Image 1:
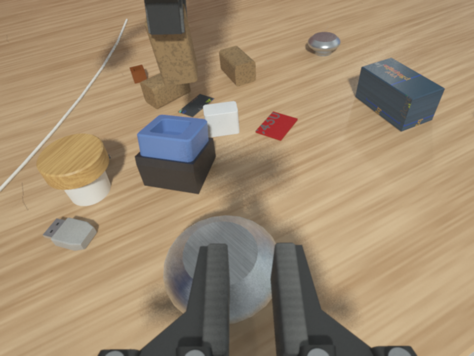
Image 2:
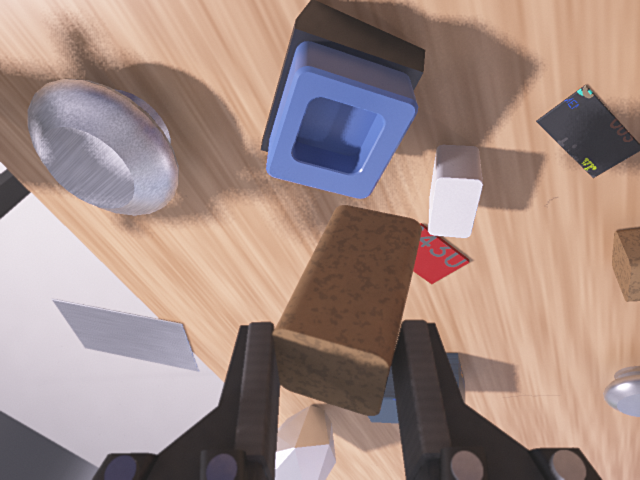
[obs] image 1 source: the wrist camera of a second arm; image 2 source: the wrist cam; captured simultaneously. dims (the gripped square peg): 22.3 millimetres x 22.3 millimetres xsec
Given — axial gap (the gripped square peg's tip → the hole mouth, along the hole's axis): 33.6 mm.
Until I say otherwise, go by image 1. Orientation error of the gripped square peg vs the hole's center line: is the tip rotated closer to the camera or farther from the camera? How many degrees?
18° farther
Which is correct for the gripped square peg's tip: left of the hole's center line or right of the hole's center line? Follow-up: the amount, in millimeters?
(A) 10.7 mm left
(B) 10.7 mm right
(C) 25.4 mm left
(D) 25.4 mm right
B
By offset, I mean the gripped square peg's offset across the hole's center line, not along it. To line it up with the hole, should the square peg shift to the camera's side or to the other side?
the camera's side
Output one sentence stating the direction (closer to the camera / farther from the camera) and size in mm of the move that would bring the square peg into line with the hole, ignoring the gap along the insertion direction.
Move it 7.5 mm closer to the camera.
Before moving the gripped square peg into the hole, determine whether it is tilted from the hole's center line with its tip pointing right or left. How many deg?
9° right
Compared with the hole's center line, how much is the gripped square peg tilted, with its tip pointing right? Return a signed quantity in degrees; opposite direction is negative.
9
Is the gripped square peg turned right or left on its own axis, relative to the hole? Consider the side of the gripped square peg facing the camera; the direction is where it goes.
Right
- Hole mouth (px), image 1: x=170, y=126
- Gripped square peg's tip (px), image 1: x=180, y=73
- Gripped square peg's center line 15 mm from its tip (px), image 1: x=175, y=53
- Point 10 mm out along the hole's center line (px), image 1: x=169, y=112
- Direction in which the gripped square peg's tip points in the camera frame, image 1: [0.10, 0.61, 0.79]
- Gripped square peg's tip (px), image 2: x=374, y=245
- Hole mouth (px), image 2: x=336, y=139
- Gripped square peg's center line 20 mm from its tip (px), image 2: x=354, y=300
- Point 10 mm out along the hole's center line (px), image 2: x=338, y=160
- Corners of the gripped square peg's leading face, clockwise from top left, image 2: x=334, y=202, x=424, y=220, x=410, y=284, x=332, y=265
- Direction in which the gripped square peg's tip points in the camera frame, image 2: [0.32, -0.63, 0.71]
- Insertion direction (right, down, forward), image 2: [-0.01, -0.74, 0.67]
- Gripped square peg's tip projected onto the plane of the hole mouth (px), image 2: x=364, y=164
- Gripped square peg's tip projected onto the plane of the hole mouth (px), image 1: x=185, y=120
